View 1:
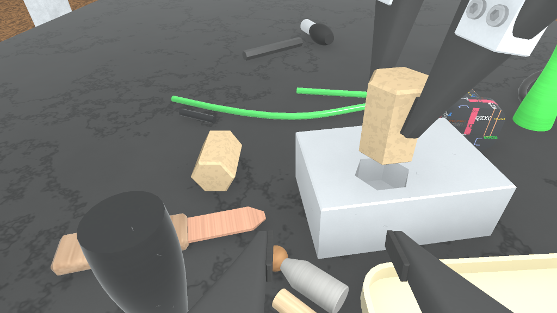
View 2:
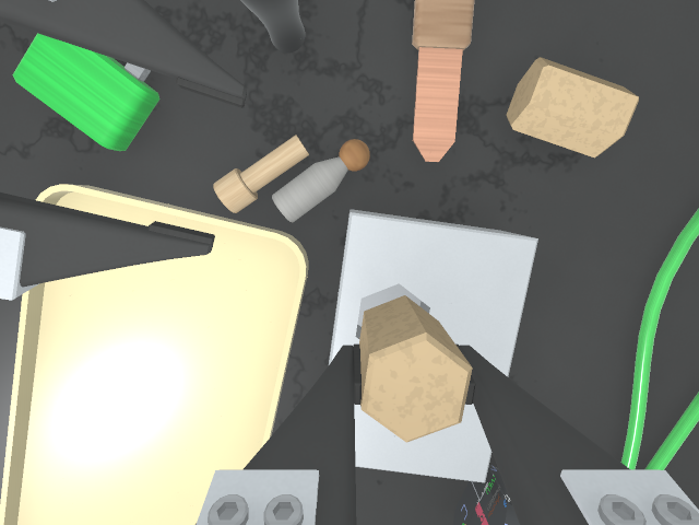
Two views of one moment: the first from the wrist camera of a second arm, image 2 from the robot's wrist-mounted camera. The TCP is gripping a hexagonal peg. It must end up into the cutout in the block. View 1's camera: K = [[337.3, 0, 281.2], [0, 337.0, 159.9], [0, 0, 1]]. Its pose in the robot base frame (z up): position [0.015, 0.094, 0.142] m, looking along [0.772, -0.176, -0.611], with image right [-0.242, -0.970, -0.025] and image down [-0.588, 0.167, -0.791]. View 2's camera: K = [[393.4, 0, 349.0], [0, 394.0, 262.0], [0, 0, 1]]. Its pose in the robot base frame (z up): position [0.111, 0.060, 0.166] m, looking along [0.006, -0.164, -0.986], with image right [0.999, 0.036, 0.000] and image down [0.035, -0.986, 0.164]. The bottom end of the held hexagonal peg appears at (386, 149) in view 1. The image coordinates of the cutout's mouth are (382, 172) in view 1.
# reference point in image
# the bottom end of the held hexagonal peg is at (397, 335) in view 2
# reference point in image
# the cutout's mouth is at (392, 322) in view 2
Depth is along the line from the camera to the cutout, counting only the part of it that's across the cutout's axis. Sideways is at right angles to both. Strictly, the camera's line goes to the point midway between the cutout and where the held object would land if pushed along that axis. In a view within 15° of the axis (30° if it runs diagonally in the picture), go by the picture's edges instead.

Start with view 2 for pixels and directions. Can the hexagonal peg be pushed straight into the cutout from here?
Yes. It's lined up and straight, so guide it straight in.
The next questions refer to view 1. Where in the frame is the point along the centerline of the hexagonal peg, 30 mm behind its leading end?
(398, 90)
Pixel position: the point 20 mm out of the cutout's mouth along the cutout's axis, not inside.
(388, 138)
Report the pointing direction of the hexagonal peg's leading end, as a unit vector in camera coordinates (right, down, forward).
[0.03, 0.79, 0.61]
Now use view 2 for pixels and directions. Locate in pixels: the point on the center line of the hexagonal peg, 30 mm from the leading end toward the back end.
(412, 379)
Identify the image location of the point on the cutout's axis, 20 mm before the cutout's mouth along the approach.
(400, 343)
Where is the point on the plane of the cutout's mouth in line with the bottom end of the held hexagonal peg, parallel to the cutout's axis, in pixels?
(392, 321)
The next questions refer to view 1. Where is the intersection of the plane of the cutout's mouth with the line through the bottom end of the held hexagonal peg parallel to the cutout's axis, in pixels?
(381, 172)
